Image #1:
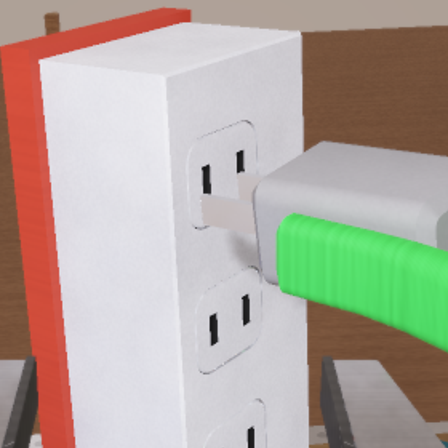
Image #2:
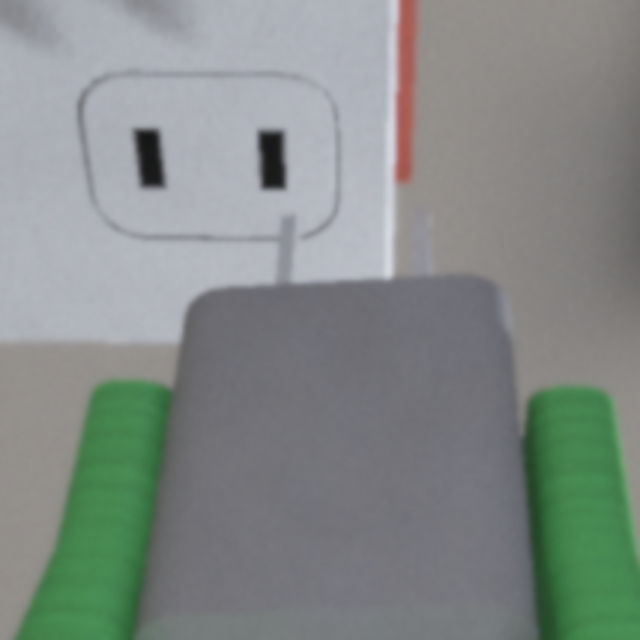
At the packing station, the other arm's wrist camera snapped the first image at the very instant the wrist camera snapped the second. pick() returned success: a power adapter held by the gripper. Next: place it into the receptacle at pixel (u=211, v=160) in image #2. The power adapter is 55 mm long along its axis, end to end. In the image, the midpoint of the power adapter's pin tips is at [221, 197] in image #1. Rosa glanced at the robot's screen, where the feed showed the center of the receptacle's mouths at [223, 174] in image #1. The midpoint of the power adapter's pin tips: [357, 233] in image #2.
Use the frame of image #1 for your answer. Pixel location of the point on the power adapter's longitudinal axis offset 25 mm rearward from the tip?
[323, 215]

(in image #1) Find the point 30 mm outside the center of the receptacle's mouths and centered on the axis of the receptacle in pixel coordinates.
[339, 196]

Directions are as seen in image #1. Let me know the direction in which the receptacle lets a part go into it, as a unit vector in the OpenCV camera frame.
[-0.77, -0.15, 0.61]

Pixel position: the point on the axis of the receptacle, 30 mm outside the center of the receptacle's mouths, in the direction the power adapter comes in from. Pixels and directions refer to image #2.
[178, 358]

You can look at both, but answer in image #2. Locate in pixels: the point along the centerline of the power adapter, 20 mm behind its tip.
[353, 378]

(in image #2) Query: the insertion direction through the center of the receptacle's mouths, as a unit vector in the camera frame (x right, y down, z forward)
[0.02, -0.69, 0.73]

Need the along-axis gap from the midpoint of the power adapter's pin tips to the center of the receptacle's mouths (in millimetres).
10.8

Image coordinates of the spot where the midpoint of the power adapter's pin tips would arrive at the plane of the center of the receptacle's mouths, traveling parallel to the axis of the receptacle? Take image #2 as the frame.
[359, 169]

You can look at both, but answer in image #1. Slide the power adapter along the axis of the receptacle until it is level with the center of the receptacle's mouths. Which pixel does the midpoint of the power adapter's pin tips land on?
[180, 189]

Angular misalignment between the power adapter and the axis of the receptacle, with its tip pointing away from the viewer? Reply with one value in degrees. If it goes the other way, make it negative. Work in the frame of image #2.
-1

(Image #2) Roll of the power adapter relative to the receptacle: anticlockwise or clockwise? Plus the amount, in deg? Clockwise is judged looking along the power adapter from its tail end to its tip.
5° anticlockwise

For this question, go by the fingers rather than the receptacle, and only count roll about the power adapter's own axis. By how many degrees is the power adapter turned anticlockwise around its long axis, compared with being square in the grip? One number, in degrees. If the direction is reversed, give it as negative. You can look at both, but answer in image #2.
+5

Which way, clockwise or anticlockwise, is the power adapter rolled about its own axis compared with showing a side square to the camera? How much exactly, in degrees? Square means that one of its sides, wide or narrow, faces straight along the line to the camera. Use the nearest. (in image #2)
6° anticlockwise

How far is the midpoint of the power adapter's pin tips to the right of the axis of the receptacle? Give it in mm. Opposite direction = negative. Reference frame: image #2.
+15.3

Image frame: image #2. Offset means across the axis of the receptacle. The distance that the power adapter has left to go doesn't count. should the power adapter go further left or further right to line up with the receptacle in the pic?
further left

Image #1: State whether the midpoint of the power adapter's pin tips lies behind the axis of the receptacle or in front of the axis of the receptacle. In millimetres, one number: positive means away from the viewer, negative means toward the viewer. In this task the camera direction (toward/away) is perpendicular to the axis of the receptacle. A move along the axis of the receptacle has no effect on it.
-14.5

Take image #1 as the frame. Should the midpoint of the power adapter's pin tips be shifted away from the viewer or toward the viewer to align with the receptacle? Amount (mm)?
14.5 mm away
